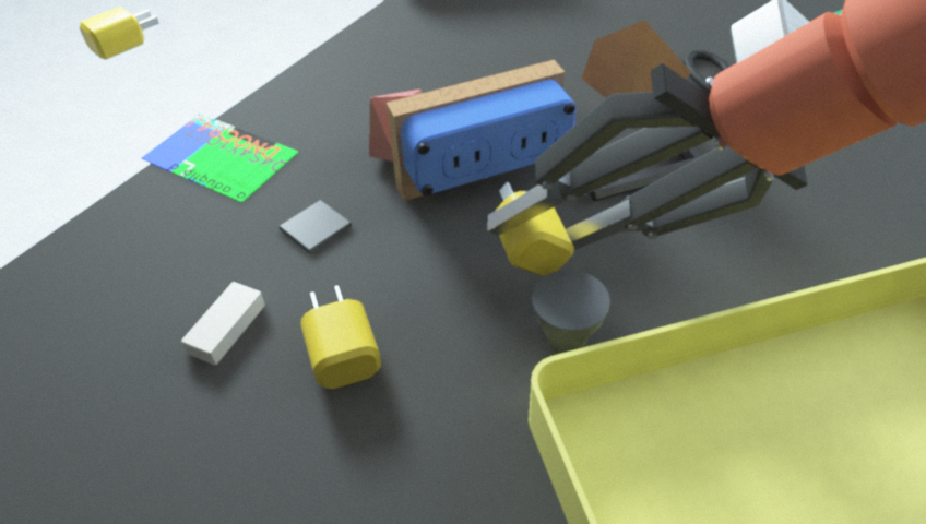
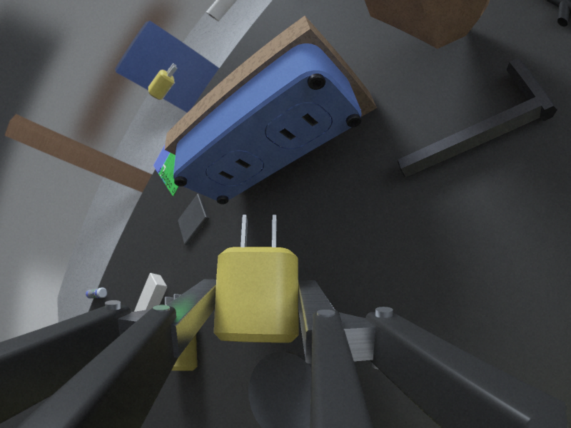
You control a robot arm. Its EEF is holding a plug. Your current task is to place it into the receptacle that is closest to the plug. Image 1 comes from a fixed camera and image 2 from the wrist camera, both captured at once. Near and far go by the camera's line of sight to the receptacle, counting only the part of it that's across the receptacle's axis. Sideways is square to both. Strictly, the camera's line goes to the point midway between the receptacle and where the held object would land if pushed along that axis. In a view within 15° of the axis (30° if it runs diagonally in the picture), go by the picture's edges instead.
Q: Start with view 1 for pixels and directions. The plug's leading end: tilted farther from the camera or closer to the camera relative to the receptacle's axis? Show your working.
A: If it were straight, the plug would be seen about 48° from end-on
It's seen about 44° from end-on
Its back end leans 48 - 44 = 4° closer to the camera, so its leading end points farther from the camera
Answer: Farther
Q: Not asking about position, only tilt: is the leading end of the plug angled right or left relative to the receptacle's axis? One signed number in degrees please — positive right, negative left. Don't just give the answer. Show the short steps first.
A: Leading end at (512, 190)
50 mm back along its center line: (542, 254)
If it were straight, that would be at (555, 253)
The difference has a component of 11.7 px left
At about 2.04 px/mm, that's 11.7 / 2.04 = 5.7 mm
Its back end leans asin(5.7 / 50) = 7° that way, so its leading end points right
Answer: 7
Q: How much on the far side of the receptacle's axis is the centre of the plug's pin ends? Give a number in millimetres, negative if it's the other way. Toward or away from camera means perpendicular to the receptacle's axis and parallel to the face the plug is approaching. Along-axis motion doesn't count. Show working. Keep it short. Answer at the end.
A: View 1: leading end at (512, 190), receptacle at (467, 159)
View 2: leading end at (259, 217), receptacle at (234, 169)
Let g be the gap along the axis, d the offset away from view 1's camera, and s the offset to the right in view 1
s ≈ 11.4 mm
In view 1 it looks 27.4 mm out along the axis: 0.7 g + 0.72 d - 0.01 s = 27.4
In view 2 it looks 10.0 mm across the axis (right is positive): 0.94 d + 0.33 s = 10.0
Solving: g = 32.5 mm, d = 6.6 mm
Answer: 6.6
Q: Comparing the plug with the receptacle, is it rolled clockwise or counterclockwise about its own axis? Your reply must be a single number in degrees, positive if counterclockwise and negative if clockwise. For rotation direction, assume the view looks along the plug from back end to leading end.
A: -39
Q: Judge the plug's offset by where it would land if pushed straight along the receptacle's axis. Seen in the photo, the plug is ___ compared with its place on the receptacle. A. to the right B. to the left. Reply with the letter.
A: A
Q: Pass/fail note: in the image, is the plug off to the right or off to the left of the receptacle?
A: Off to the right
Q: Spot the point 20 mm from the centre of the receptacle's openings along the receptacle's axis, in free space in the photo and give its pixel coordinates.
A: (481, 181)
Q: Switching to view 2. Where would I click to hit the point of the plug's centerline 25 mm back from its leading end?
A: (258, 274)
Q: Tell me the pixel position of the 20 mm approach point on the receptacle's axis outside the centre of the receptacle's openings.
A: (235, 203)
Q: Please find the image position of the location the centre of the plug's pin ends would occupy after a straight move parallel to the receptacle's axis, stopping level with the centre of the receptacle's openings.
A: (254, 158)
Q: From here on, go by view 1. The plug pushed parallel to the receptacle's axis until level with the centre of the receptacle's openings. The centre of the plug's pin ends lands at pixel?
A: (488, 154)
